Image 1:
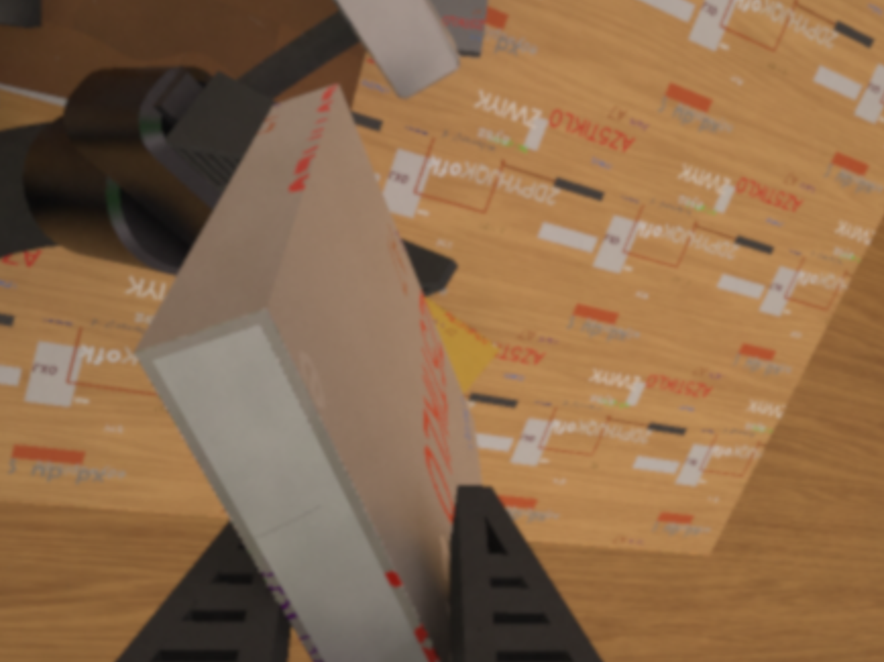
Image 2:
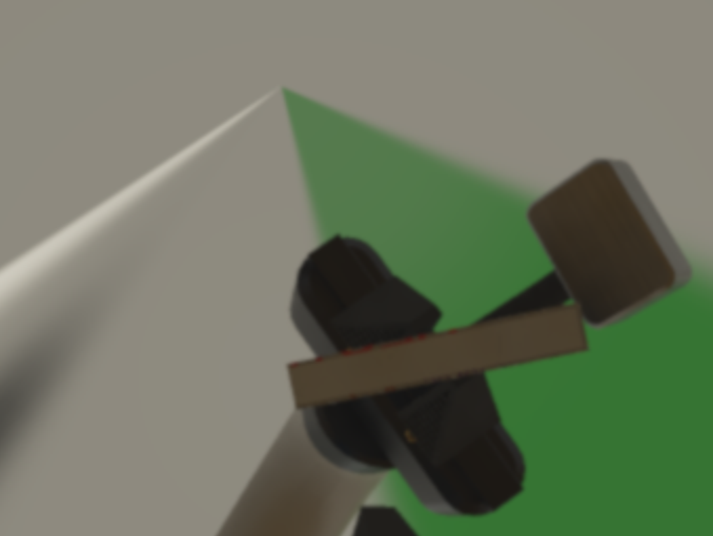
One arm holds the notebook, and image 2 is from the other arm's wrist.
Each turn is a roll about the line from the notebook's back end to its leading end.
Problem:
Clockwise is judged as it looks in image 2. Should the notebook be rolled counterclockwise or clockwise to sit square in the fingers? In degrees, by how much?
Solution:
counterclockwise, 24°
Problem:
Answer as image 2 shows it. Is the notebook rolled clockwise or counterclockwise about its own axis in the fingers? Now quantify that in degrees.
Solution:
clockwise, 24°
